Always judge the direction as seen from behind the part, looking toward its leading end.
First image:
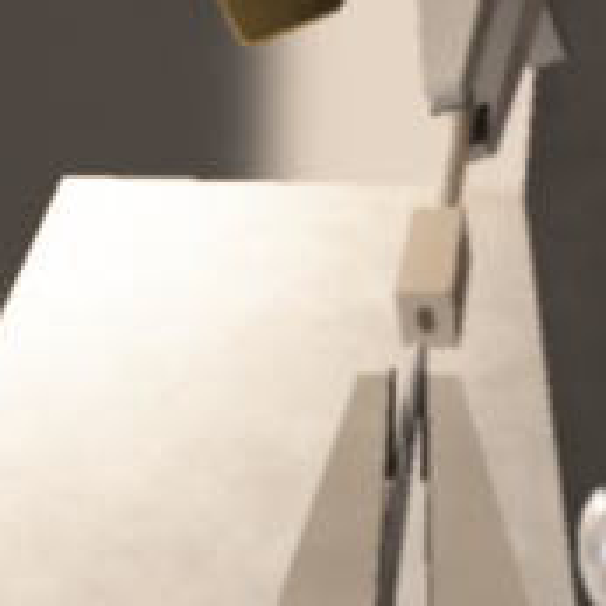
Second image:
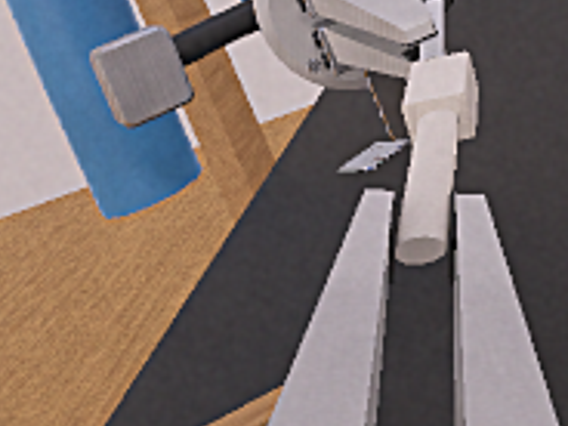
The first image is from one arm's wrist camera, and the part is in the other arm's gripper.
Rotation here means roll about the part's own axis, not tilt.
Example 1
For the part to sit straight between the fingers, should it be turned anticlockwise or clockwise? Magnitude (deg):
Clockwise, 17°
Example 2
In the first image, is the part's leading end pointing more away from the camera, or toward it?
Toward
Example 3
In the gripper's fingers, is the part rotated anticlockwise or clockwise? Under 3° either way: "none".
Anticlockwise
